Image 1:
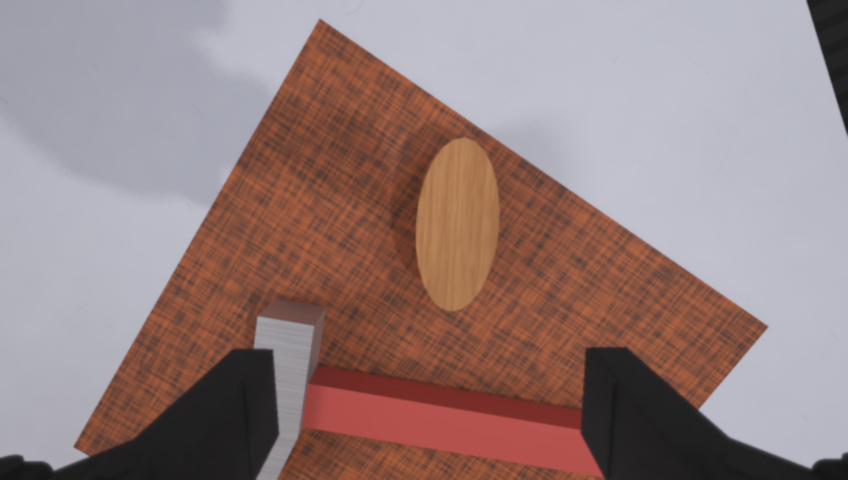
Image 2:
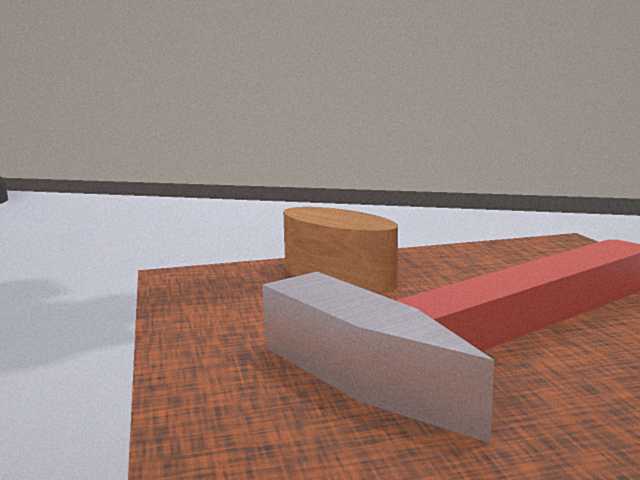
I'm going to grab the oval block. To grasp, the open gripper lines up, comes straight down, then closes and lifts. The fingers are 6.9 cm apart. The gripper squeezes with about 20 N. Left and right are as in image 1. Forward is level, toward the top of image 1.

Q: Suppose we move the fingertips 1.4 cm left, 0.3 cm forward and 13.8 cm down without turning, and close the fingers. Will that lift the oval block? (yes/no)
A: no

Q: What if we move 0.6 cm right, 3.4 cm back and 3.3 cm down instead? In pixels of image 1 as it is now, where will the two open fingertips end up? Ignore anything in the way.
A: (335, 437) and (559, 436)

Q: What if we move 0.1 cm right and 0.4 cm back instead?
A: (280, 410) and (584, 408)
